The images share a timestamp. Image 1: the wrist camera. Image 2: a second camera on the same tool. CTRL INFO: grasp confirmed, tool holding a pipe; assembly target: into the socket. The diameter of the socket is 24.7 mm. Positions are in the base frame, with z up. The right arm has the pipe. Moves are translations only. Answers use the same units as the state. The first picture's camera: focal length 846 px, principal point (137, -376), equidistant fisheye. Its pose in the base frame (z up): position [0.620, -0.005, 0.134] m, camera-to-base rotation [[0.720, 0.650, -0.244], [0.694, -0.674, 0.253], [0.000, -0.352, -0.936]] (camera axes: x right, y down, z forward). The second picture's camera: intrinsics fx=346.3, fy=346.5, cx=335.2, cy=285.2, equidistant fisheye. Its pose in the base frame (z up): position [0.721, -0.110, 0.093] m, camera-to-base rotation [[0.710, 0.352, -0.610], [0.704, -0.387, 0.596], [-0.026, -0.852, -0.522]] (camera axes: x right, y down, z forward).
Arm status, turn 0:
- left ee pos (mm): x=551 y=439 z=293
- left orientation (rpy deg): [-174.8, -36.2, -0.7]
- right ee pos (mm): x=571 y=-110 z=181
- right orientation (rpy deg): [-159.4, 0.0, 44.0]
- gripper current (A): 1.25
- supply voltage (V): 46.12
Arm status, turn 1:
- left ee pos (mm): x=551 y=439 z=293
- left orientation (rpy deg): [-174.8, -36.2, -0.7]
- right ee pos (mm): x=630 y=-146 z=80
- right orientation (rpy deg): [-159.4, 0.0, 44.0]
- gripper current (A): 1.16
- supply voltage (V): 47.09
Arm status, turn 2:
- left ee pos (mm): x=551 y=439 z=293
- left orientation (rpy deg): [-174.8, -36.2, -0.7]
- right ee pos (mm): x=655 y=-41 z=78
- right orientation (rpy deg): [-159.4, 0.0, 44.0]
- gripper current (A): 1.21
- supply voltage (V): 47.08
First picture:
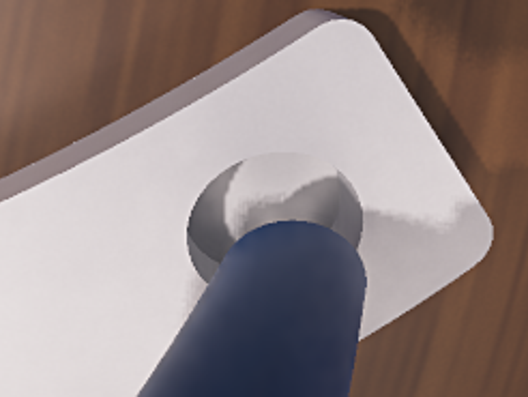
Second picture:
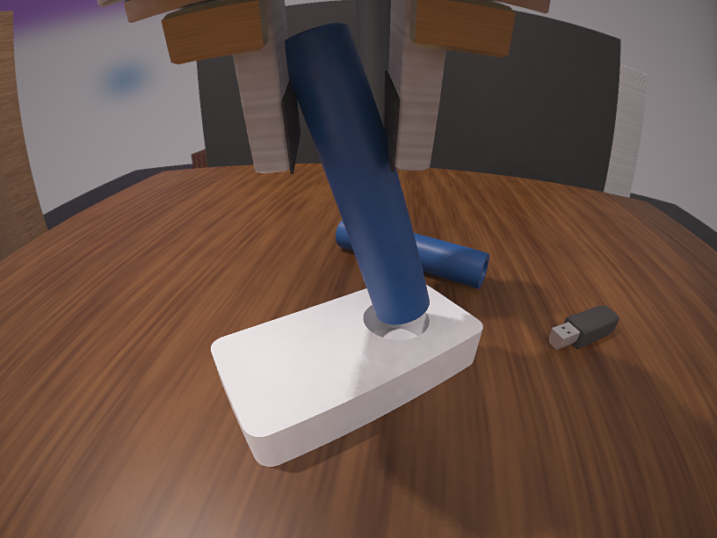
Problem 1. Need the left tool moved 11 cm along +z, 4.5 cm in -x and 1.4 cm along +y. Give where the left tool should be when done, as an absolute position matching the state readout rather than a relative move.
x=506 y=453 z=403

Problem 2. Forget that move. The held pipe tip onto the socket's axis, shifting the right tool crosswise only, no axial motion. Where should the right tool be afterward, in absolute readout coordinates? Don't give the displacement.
x=651 y=-38 z=78

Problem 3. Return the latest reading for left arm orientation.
[-174.8, -36.2, -0.7]

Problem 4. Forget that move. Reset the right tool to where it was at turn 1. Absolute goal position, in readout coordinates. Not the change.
x=630 y=-146 z=80
